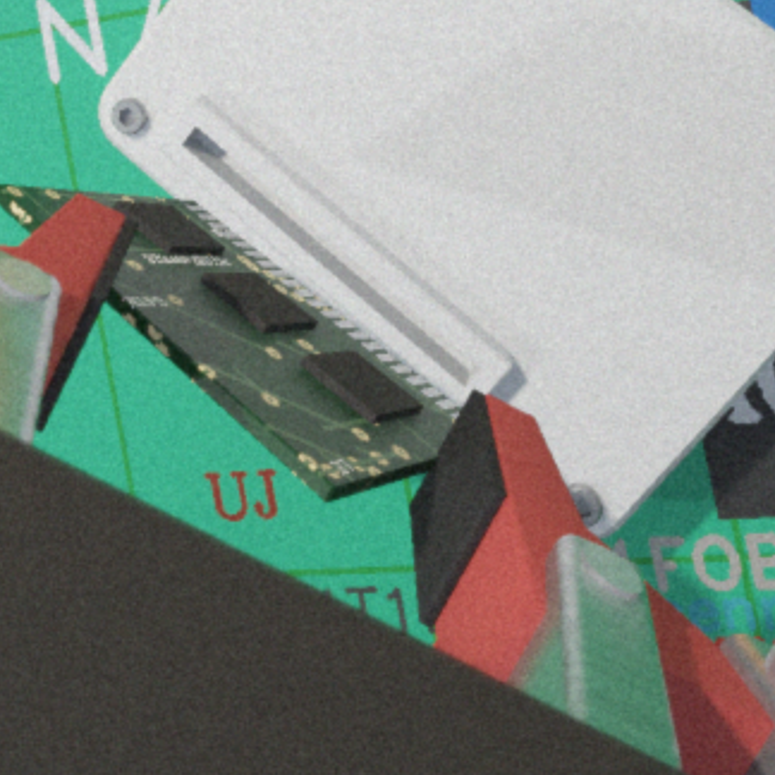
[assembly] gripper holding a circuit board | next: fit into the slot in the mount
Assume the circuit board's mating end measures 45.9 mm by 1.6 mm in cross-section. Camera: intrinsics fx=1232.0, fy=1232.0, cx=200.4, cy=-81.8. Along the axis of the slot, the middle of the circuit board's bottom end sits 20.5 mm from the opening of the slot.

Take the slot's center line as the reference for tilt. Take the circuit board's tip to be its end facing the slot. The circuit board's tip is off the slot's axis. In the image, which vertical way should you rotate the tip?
Up
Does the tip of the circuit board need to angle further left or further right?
Further left
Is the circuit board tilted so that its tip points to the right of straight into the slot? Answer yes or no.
yes
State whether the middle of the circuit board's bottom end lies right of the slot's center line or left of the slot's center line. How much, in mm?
Right, 4.8 mm
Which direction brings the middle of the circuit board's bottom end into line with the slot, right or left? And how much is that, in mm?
Left, 4.8 mm
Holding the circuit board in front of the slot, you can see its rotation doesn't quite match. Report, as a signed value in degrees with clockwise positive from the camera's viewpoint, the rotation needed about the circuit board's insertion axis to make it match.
+11.3 degrees
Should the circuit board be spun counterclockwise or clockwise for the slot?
Clockwise
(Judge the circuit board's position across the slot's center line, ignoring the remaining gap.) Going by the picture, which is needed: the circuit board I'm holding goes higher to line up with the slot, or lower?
higher
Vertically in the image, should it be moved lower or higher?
Higher
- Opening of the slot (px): (326, 252)
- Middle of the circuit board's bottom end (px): (329, 313)
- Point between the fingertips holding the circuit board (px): (274, 364)
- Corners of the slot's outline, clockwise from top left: (195, 125), (481, 368), (465, 388), (181, 144)
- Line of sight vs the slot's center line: 19.9 degrees
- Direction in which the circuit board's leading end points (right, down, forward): [0.56, 0.23, 0.79]
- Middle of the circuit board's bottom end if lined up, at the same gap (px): (289, 301)
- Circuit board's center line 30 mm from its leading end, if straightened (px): (262, 420)
